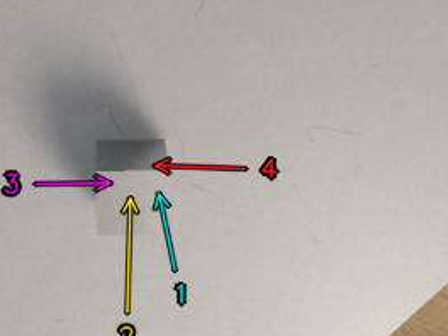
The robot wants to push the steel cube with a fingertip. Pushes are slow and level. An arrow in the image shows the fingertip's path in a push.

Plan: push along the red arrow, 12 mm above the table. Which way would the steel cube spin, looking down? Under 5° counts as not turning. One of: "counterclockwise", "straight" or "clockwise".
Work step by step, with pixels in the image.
The push goes from (245, 168) to (155, 165).
In the image, it goes mostly left.
The center of mass is at (130, 187).
The push's line passes above the center of mass.
Pushing left, above the center of mass, turns it counterclockwise.
Answer: counterclockwise
